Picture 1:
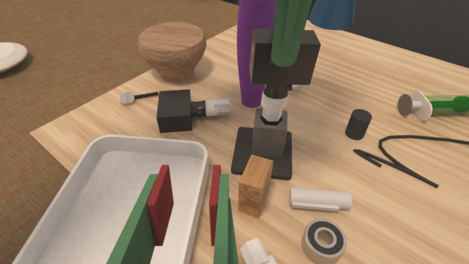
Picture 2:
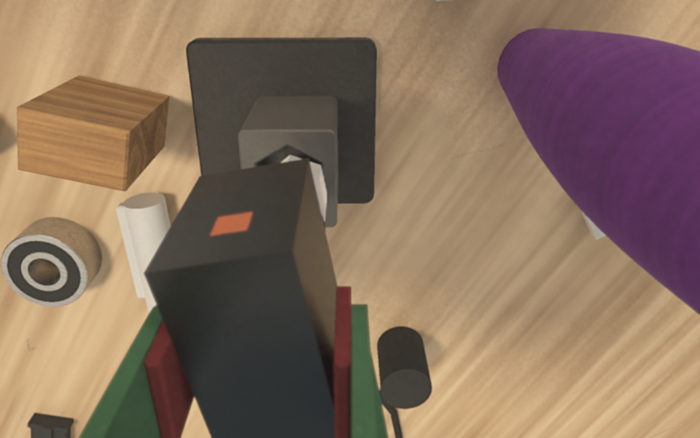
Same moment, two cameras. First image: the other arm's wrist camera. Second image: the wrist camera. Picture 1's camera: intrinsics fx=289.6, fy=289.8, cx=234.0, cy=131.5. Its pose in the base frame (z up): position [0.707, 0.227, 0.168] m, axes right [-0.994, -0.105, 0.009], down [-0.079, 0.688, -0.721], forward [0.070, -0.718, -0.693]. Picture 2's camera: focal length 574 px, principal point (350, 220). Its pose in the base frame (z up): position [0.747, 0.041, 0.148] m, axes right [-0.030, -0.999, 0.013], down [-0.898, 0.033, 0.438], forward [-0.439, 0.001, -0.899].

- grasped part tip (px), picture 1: (271, 116)
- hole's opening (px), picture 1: (271, 118)
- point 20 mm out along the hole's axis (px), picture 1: (273, 97)
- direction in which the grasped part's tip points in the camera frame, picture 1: [-0.04, 0.71, 0.71]
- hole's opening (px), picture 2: (289, 181)
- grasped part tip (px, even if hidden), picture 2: (297, 183)
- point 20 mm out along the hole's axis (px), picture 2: (281, 217)
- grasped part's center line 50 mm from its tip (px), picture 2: (271, 311)
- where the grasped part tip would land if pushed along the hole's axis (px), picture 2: (297, 182)
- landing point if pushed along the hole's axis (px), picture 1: (271, 116)
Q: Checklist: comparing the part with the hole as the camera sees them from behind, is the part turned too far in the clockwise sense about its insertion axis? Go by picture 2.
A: No
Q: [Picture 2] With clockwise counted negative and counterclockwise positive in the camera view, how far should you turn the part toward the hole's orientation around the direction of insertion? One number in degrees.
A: -10°
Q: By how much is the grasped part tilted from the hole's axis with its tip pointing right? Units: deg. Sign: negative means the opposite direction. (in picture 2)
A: 0
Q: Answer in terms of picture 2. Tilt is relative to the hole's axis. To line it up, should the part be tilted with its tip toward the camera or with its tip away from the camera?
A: Tilt it 2° with its tip away from the camera.
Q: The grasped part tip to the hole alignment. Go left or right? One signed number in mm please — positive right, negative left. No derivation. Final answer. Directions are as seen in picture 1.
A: -0.1
